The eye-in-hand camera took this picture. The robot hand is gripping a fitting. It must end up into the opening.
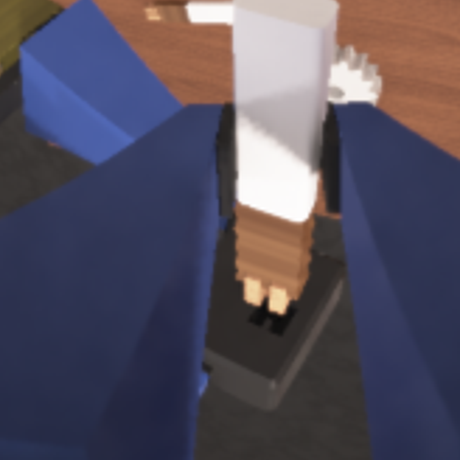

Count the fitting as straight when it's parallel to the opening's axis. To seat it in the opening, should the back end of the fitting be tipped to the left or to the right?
right

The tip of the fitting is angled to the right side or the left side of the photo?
It is angled to the right side.

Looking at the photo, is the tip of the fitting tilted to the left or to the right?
To the right.

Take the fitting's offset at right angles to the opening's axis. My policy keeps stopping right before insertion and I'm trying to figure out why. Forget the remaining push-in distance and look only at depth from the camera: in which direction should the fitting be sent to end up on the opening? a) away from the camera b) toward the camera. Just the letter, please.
a

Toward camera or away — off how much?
7.9 mm toward the camera.

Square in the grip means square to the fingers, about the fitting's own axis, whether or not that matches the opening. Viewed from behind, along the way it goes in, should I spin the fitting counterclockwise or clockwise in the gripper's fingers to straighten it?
counterclockwise
